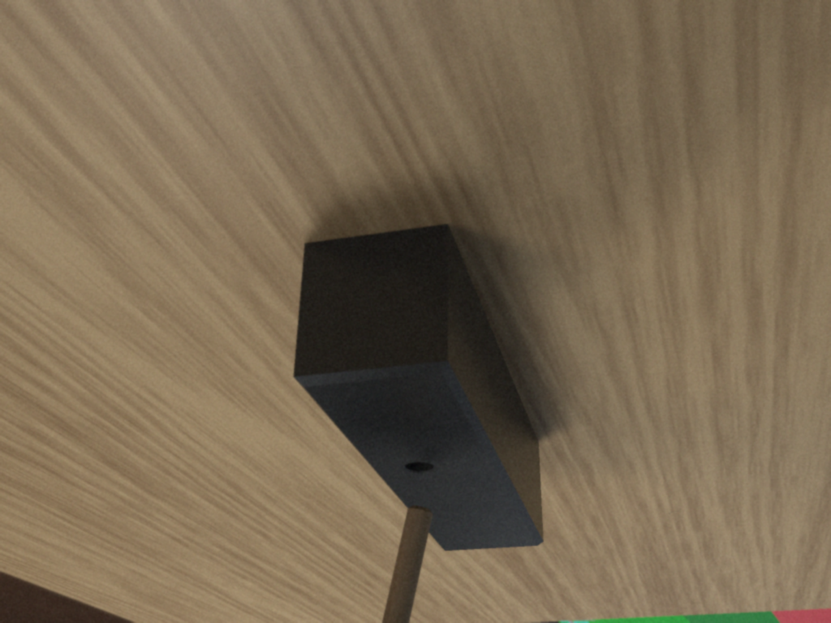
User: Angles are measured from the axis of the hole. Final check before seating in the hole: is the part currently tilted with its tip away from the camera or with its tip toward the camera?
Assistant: It is tilted with its tip 9° toward the camera.

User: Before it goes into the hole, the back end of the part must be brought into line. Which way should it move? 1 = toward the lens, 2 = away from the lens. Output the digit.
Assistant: 1

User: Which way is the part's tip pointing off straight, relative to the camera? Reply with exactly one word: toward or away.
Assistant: toward

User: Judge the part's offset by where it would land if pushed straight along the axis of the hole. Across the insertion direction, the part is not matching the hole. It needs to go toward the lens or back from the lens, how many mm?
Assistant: Back from the lens, 1.3 mm.

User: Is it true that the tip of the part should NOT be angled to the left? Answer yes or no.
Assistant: no

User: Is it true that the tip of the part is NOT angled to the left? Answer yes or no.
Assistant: yes
